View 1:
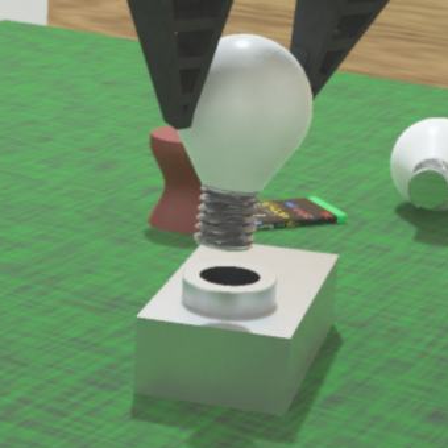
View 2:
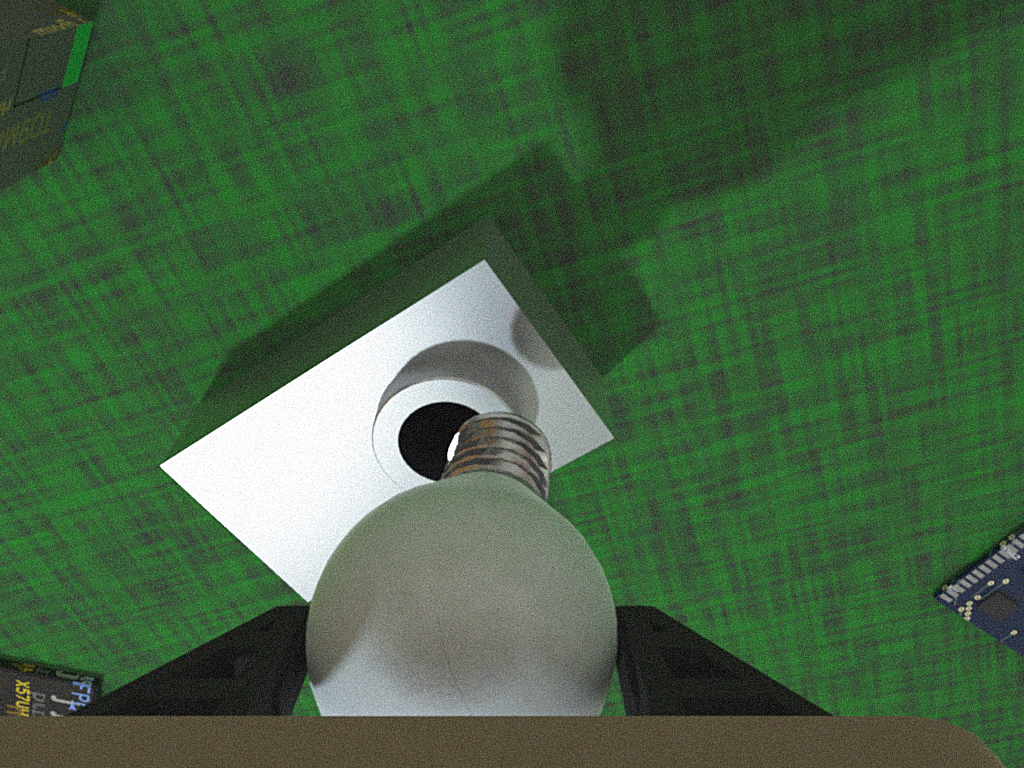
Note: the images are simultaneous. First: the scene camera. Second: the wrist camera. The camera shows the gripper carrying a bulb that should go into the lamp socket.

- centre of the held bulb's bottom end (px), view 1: (223, 244)
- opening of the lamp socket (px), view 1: (229, 275)
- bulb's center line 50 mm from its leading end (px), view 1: (247, 65)
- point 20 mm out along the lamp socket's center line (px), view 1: (233, 209)
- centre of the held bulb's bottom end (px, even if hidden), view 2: (502, 451)
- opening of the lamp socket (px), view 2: (446, 443)
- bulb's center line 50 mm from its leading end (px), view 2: (447, 706)
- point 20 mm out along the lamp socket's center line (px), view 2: (438, 512)
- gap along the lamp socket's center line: 13 mm
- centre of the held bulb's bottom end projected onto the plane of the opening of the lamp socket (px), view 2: (502, 408)
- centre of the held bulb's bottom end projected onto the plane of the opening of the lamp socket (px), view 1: (220, 289)
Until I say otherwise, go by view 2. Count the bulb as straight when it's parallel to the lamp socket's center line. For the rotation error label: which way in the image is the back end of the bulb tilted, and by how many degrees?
Left, 6°
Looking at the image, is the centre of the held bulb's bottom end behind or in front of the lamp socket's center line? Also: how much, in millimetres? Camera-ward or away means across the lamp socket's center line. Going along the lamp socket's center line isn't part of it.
in front, 8 mm
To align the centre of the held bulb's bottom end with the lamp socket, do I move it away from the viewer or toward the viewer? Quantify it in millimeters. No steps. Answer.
away, 8 mm
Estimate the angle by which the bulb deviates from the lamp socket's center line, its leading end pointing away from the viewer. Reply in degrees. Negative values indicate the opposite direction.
-1
